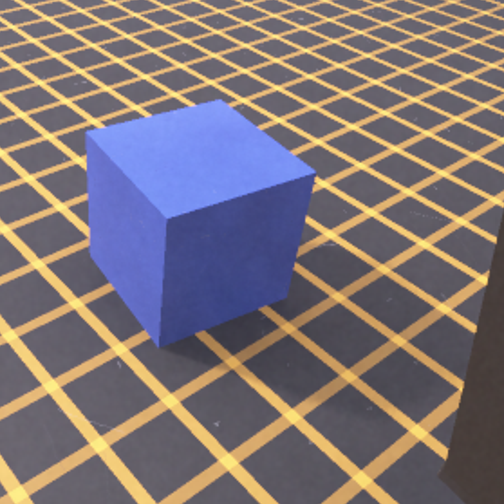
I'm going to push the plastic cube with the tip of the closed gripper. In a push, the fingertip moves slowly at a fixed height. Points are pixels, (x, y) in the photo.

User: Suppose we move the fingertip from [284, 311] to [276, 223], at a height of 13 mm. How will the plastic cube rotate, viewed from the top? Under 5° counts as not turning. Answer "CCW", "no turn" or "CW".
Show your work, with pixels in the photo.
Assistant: In the photo, it goes mostly up.
The center of mass is at [190, 218]. Projected to the push's height, it's at [187, 250].
The push's line passes right of the center of mass.
Pushing up, right of the center of mass, turns it counterclockwise.
Answer: CCW
